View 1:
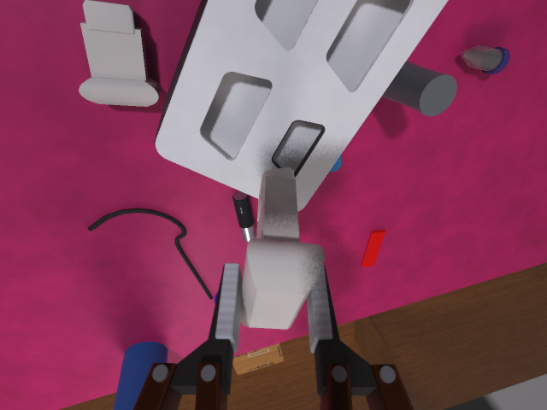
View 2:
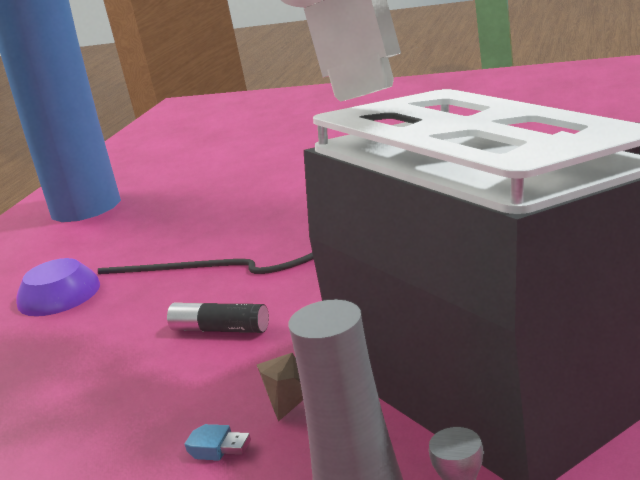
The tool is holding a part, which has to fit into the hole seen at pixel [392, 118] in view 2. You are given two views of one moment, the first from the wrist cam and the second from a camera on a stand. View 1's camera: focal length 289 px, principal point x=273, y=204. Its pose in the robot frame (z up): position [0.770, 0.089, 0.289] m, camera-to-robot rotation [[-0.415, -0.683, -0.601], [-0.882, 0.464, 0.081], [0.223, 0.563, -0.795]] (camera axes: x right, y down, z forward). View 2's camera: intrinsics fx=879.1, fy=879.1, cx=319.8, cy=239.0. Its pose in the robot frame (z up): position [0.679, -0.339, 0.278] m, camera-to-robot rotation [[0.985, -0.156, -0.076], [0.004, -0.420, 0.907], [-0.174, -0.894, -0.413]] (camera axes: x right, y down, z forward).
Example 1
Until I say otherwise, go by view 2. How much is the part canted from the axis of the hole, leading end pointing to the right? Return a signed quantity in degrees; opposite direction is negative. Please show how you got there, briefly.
Leading end at x=369, y=93
30 mm back along its center line: x=353, y=35
If it were straight, that would be at x=366, y=33
The difference has a component of 13.9 px to the left
At about 2.01 px/mm, that's 13.9 / 2.01 = 6.9 mm
Its rear end leans asin(6.9 / 30) = 13° that way, so its leading end points to the right
Answer: +13

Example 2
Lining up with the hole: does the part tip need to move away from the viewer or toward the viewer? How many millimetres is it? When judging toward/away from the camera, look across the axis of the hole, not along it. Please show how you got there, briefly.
View 2: leading end at x=369, y=93, hole at x=392, y=118
View 1: leading end at x=274, y=185, hole at x=295, y=147
Let g be the gap along the axis, d the offset away from view 2's camera, and s the offset to the right in view 2
s ≈ -11.4 mm
In view 2 it looks 13.3 mm out along the axis: 0.98 g + 0.22 d = 13.3
In view 1 it looks -19.6 mm across the axis (right is positive): -1.0 d + 0.06 s = -19.6
Solving: g = 9.3 mm, d = 18.9 mm
Answer: 18.9 mm toward

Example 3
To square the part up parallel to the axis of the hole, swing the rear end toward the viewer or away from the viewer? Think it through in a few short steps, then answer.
If it were straight, the part would be seen about 79° from end-on
It's seen about 92° from end-on
Its rear end leans 92 - 79 = 13° away from the viewer, so its leading end points toward the viewer
Answer: toward

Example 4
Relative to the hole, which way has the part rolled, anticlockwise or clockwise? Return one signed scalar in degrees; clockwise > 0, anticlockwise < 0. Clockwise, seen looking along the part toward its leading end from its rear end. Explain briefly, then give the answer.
Across its leading end, its midline runs from x=346, y=100 to x=391, y=86
Matched to the hole, that would run from x=354, y=98 to x=384, y=87
So it's rolled about 22° anticlockwise
Answer: -22

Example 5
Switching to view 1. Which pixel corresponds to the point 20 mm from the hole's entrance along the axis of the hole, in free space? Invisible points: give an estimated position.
x=302, y=162

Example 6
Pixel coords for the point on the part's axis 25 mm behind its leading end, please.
x=274, y=221

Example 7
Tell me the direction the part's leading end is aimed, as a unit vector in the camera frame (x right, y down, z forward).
[0.01, -0.75, 0.66]

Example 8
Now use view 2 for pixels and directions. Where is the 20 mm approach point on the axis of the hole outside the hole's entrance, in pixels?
x=391, y=77

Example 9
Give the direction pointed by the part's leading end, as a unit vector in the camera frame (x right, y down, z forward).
[0.27, 0.96, 0.11]

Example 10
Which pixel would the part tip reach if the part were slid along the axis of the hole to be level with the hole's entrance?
x=369, y=111

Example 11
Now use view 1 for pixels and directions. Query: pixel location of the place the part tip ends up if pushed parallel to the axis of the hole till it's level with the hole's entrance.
x=272, y=178

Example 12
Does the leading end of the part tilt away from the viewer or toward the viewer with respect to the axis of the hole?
toward

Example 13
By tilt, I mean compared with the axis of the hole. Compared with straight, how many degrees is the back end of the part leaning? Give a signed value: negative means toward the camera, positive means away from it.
+15°
